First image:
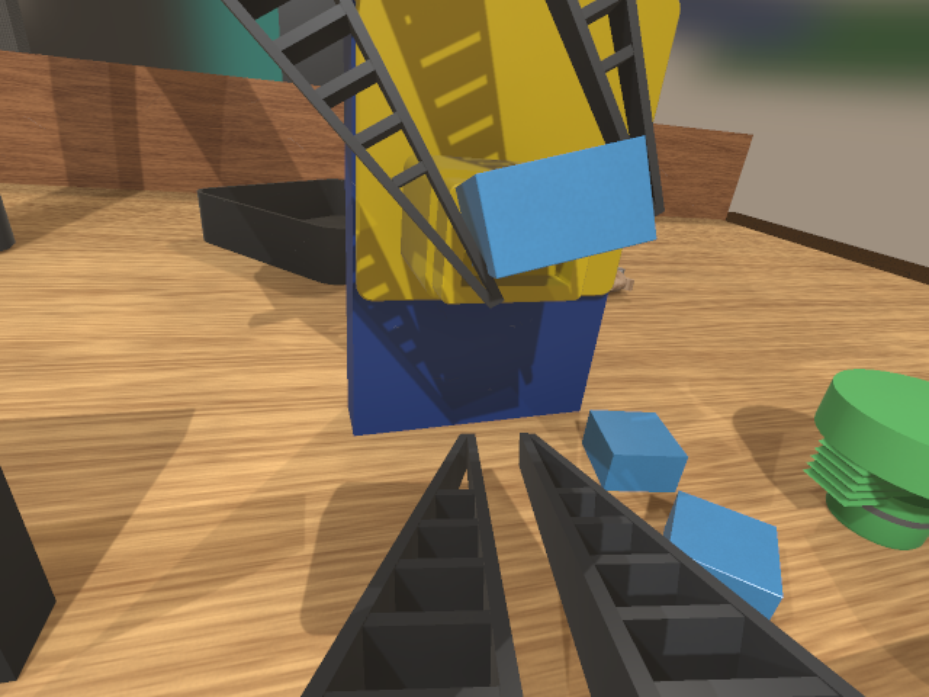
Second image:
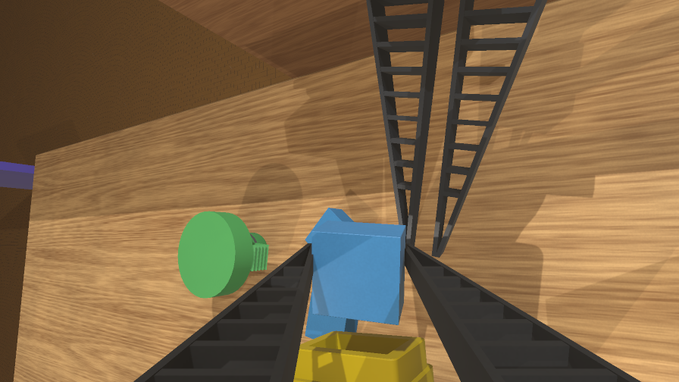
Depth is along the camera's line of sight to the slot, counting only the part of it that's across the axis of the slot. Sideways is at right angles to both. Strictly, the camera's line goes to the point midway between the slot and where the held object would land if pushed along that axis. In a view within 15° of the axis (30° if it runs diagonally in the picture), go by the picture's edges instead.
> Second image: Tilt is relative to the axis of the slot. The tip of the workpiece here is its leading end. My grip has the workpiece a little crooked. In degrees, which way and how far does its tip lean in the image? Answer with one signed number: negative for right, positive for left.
4°
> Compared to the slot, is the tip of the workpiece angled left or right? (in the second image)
Left.
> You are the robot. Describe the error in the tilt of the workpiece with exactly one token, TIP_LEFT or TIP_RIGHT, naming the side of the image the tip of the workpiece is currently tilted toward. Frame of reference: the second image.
TIP_LEFT
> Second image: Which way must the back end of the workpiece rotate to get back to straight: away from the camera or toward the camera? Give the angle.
Away from the camera, 17°
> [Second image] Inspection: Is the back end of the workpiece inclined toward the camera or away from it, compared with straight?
The back end is inclined 17° toward the camera.
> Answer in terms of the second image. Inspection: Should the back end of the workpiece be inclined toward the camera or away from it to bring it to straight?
The back end should be inclined 17° away from the camera.
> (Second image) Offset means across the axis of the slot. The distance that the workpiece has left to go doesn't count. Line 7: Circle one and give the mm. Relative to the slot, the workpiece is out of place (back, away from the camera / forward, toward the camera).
Forward, toward the camera, 14.0 mm
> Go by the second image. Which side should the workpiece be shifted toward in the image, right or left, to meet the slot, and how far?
Left, 1.0 mm
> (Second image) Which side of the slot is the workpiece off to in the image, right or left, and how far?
Right, 1.0 mm
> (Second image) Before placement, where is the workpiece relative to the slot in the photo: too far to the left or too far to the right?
It's too far to the right.
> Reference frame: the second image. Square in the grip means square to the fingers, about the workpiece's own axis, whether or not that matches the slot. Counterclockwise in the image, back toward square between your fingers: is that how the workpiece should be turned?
Yes
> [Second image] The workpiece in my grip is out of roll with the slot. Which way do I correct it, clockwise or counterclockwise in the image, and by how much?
Clockwise, by 15°.
